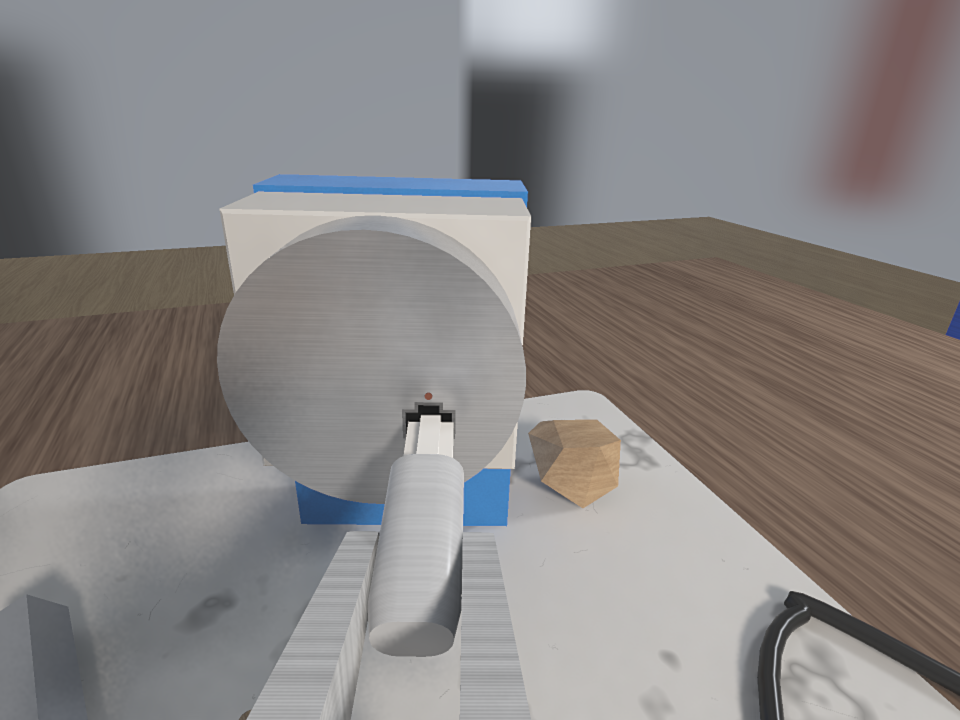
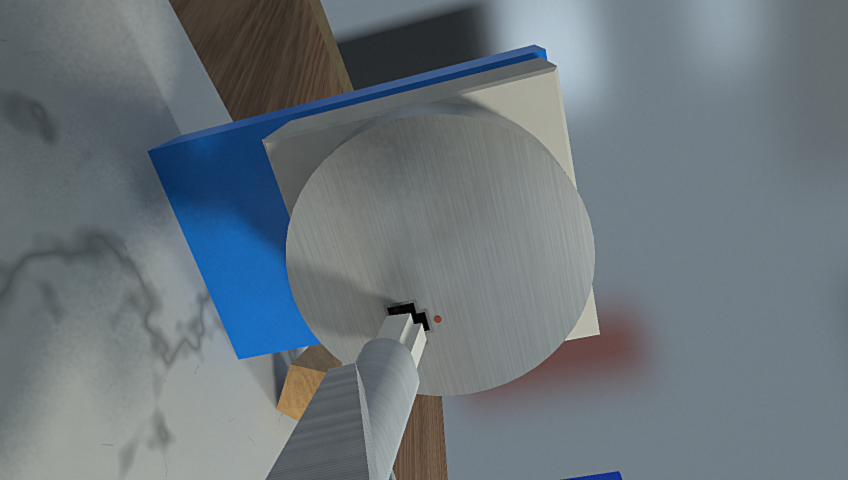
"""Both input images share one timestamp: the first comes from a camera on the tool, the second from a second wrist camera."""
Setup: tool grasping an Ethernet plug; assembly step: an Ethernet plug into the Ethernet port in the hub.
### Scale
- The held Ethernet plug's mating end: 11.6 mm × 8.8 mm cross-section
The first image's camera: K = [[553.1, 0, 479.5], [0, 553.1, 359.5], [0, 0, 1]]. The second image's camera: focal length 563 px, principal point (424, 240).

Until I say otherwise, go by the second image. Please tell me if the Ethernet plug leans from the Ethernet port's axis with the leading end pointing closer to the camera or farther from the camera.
Closer
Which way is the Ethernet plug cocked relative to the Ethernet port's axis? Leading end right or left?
Right
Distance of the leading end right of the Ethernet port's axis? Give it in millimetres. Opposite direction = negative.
0
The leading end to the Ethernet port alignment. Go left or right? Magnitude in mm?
0 mm
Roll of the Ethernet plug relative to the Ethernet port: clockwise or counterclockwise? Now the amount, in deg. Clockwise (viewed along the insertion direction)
0°
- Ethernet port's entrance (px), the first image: (428, 424)
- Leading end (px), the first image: (431, 431)
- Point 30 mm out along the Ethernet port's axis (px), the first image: (419, 497)
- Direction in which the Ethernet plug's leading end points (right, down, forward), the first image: [-0.01, -0.56, 0.83]
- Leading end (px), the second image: (404, 333)
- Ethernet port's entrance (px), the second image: (406, 325)
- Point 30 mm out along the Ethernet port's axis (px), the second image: (395, 396)
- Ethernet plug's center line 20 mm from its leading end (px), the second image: (384, 380)
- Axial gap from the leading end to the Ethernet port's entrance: 3 mm
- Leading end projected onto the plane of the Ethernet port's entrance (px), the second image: (405, 327)
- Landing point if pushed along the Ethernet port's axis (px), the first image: (431, 425)
